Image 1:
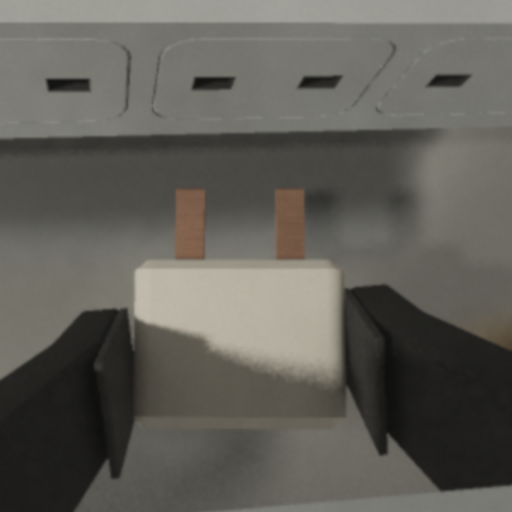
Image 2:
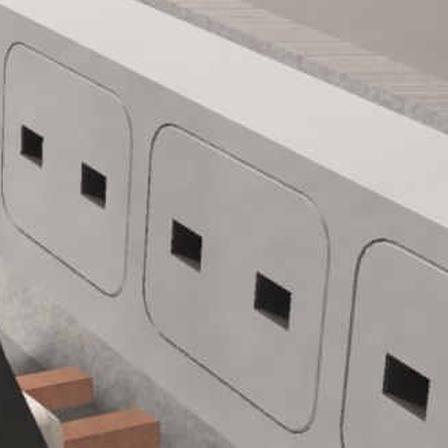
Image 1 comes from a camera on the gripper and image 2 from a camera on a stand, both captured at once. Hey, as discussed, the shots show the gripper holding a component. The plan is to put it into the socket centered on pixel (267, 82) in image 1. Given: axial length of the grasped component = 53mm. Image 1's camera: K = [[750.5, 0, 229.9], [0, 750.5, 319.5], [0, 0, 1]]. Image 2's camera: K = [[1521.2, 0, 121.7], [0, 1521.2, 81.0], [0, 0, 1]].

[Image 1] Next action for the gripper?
Swing the component's rear end 5.2° right, pivoting on its tip. Turn it 10.3° clockwise, as seen from its rear end. Move the component 7.8 mm right and 18.4 mm closer to the camera. Then slide it straight in.
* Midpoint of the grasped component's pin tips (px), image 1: (240, 190)
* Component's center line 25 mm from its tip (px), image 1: (239, 300)
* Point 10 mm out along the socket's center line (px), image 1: (271, 130)
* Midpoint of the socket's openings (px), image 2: (227, 272)
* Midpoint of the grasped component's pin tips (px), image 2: (116, 404)
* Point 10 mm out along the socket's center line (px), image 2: (171, 284)
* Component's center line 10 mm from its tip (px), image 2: (55, 416)
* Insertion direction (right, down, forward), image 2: [0.85, -0.11, 0.51]
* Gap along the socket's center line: 16.1 mm
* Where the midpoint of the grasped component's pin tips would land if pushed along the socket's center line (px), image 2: (205, 381)
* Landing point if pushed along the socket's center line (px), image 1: (233, 121)
